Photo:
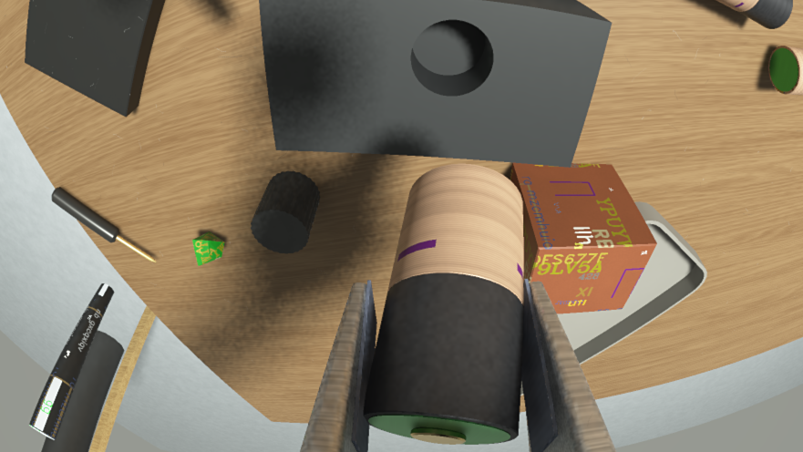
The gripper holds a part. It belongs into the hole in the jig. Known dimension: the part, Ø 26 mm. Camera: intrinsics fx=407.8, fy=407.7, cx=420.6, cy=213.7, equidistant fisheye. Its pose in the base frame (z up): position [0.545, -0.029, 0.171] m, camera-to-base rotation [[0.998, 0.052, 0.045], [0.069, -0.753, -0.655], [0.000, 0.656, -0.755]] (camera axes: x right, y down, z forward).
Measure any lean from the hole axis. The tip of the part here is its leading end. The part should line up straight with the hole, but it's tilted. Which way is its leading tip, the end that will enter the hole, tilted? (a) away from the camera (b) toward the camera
b
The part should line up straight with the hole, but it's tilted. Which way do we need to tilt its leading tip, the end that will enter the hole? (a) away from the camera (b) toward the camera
a
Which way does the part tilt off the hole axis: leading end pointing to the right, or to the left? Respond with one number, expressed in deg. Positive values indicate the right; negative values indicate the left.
10
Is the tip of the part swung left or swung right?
It's swung right.
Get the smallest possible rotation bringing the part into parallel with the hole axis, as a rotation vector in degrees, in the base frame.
[-9, 8, 0]
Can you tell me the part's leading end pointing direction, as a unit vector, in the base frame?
[0.13, 0.16, -0.98]
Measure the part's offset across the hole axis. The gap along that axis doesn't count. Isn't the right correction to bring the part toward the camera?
Yes
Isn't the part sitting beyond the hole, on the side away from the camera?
Yes
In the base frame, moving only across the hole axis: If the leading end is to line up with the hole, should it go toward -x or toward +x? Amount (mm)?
-x, 1.2 mm
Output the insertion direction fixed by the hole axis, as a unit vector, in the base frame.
[0.00, 0.00, -1.00]
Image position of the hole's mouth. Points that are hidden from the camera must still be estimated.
(452, 59)
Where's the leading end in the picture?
(465, 205)
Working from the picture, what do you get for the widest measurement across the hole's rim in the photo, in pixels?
83 px
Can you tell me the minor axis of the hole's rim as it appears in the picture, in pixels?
76 px
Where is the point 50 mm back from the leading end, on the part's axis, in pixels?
(438, 432)
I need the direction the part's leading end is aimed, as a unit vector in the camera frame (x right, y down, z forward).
[0.14, -0.76, 0.64]
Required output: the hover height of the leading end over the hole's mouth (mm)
53.8 mm
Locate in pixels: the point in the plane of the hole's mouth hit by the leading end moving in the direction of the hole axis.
(451, 102)
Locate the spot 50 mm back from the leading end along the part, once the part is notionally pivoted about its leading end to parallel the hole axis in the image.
(489, 422)
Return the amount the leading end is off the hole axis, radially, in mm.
15.4 mm
